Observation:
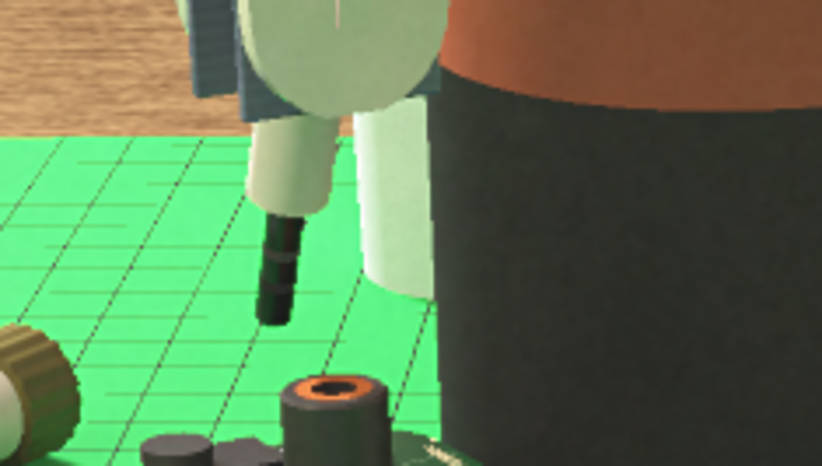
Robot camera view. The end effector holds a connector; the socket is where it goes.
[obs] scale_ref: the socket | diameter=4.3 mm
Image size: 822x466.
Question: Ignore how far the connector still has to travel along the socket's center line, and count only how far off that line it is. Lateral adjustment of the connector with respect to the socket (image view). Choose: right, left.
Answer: Right

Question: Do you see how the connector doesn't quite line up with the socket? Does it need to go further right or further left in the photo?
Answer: It needs to go further right.

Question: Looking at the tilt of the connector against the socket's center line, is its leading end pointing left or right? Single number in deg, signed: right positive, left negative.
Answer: -9

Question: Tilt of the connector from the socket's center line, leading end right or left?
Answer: left

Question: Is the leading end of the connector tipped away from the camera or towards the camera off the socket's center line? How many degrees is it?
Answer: away, 17°

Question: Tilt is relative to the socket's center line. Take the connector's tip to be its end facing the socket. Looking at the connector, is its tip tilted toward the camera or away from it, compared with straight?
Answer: away

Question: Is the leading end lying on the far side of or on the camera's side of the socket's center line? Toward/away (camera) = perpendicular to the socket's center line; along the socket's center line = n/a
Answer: far side

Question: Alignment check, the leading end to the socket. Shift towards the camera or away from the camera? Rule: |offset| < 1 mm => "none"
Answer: towards

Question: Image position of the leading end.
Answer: (272, 320)

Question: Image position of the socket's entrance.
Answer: (333, 388)

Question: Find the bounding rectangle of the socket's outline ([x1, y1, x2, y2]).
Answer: [310, 381, 357, 396]

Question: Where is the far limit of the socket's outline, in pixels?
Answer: (333, 381)

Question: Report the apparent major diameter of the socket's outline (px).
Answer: 47 px

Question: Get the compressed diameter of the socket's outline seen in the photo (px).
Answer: 15 px

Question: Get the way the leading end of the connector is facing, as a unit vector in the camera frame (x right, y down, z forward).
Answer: [-0.18, 0.78, 0.60]

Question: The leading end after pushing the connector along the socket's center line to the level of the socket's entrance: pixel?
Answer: (274, 347)

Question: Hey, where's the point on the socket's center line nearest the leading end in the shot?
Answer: (332, 361)
